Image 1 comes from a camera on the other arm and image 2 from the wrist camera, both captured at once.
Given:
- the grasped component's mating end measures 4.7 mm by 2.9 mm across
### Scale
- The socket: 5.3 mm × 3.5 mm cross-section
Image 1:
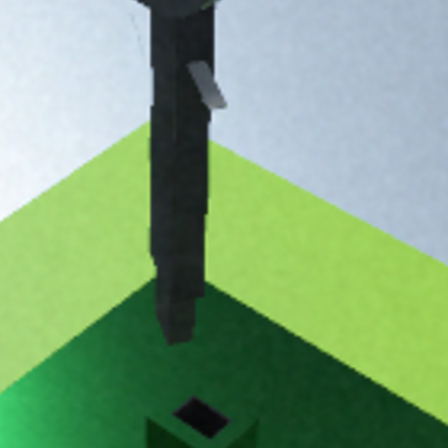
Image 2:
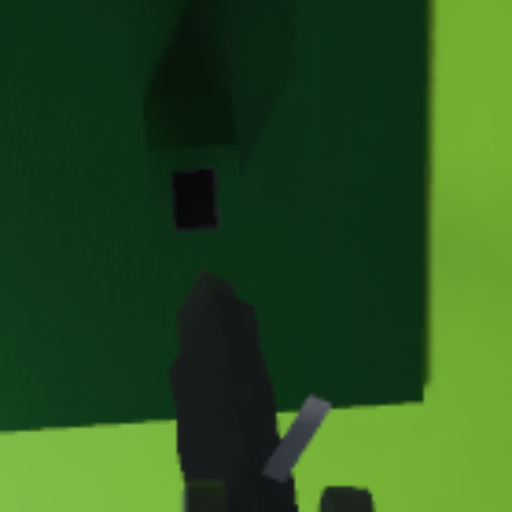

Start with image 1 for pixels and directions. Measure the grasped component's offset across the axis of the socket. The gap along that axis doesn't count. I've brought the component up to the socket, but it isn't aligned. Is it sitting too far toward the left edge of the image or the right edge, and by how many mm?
The left edge, 3.2 mm
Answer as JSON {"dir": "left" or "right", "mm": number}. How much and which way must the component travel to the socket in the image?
{"dir": "right", "mm": 3.2}
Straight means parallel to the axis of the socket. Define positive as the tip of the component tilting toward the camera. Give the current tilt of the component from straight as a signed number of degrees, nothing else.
-3
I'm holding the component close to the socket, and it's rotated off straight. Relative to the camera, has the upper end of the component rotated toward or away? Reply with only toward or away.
toward
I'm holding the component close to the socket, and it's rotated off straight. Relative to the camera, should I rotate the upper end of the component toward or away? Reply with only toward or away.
away
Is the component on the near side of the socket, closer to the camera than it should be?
No
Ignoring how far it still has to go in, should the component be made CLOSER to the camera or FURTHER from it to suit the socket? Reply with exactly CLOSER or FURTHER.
CLOSER
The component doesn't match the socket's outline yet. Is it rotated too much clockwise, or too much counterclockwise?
It's rotated too much clockwise.
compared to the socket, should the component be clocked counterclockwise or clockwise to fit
counterclockwise
